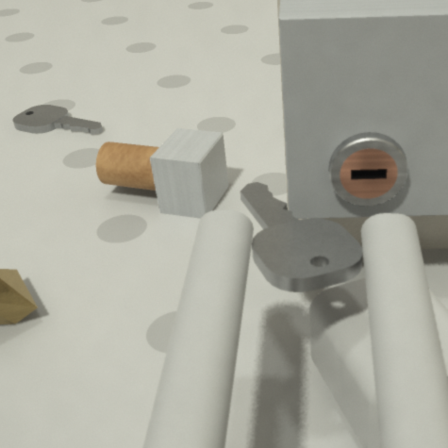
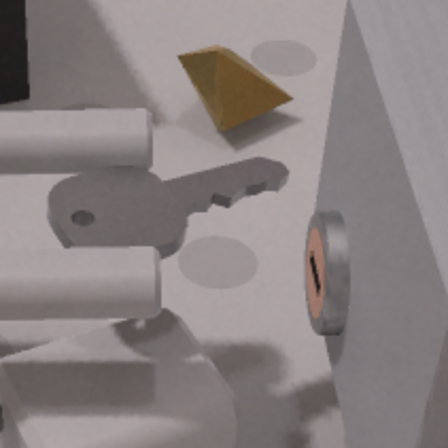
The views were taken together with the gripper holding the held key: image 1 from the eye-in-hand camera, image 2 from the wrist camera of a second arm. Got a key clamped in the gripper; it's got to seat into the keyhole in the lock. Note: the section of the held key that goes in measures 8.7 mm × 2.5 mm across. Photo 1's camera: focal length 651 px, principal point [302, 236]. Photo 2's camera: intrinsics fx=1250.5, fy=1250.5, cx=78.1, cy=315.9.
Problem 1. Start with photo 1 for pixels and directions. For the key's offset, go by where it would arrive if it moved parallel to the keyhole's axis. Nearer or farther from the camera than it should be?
farther
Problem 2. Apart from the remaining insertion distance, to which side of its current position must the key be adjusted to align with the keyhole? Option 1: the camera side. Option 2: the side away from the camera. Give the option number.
1
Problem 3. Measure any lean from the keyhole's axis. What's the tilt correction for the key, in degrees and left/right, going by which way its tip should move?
24.0° right
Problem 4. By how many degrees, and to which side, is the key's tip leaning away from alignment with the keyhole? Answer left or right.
24.0 degrees, left
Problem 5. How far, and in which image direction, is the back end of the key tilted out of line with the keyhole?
24.0° to the right
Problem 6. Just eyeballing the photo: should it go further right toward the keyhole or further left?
It should go further right.
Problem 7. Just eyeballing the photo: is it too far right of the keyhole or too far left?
It's too far left.
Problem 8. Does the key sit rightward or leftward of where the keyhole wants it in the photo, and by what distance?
Leftward, 30 mm
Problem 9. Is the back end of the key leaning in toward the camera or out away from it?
toward
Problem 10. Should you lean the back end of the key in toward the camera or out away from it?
away
